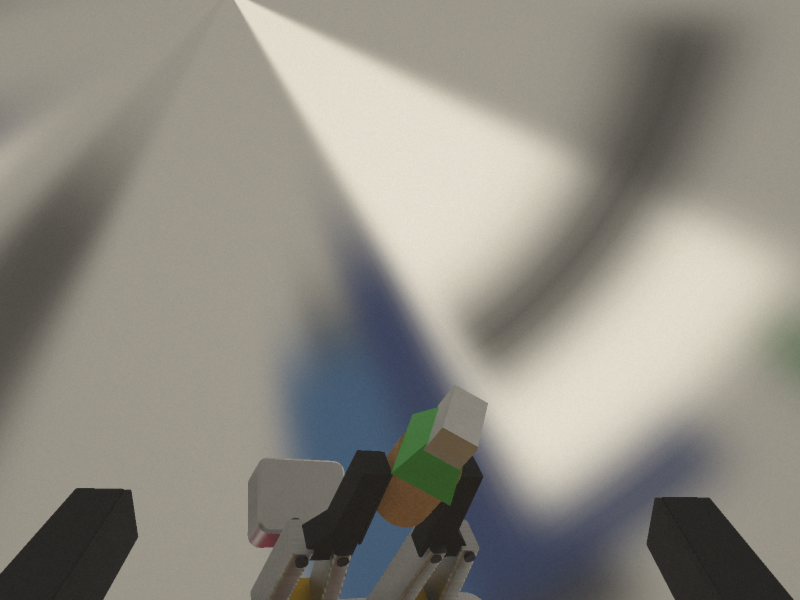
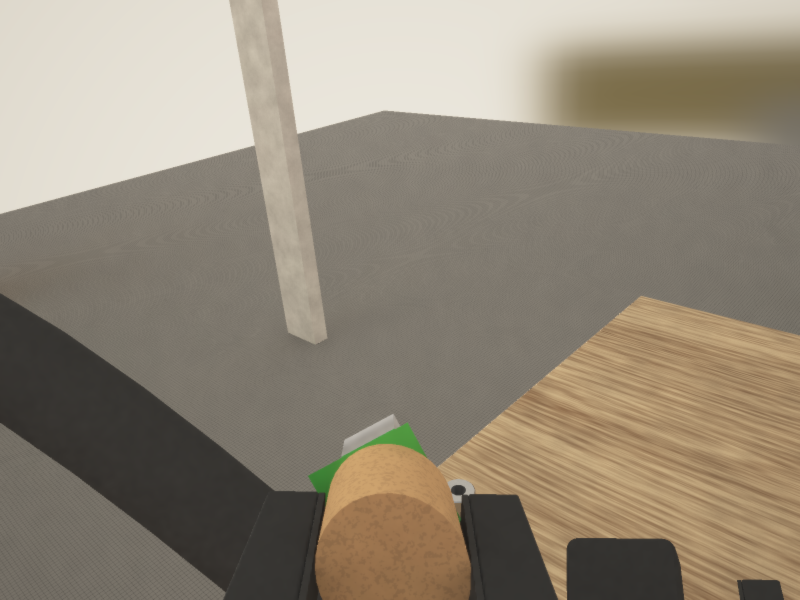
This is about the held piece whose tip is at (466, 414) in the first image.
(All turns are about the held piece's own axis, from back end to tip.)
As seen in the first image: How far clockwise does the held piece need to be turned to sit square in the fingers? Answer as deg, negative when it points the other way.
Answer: -29

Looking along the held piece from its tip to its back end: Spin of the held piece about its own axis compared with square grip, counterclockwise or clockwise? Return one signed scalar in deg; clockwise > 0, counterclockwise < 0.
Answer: 29

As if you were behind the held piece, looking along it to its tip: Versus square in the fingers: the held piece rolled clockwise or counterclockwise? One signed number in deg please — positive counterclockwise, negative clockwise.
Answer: 29
